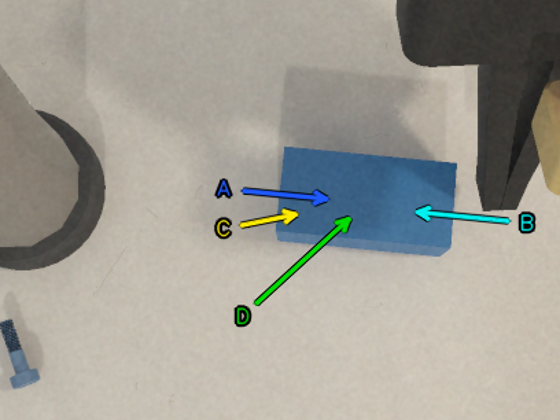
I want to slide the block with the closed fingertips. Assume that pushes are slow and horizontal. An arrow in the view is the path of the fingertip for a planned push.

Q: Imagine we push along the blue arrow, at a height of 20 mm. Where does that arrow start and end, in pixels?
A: From (244, 190) to (325, 198)

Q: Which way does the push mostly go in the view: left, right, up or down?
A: right

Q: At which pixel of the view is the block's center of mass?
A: (364, 203)

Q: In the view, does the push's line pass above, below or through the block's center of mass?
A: Through it

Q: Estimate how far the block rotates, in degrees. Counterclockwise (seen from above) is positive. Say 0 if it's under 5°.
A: 0
